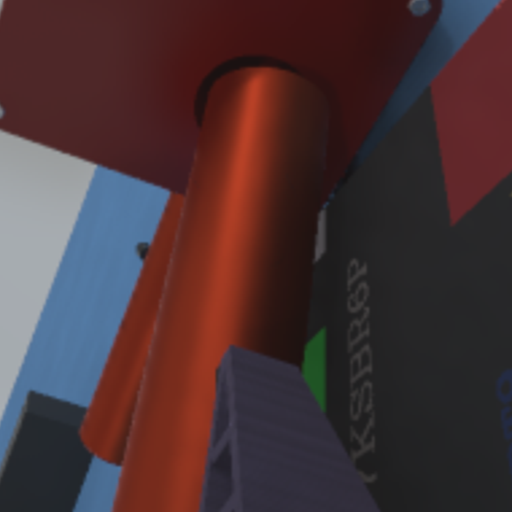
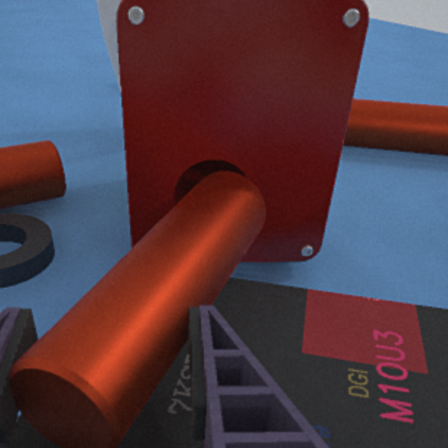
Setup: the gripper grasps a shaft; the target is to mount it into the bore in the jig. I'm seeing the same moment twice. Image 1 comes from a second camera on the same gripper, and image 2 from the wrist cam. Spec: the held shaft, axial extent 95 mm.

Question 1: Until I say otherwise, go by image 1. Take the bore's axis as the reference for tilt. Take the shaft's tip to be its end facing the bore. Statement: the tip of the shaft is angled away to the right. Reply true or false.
true
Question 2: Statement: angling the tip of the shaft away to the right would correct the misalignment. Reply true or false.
false
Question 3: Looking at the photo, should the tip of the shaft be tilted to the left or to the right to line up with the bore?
To the left.
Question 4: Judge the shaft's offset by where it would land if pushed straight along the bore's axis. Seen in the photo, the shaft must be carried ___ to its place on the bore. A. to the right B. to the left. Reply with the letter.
B
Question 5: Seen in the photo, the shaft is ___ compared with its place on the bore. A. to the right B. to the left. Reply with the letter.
A
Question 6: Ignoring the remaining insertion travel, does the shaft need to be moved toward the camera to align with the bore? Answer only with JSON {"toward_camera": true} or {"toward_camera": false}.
{"toward_camera": false}
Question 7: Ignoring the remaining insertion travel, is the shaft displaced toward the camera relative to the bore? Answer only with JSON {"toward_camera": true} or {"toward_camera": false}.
{"toward_camera": true}
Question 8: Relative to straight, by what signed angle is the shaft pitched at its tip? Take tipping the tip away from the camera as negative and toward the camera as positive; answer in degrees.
+22.4°
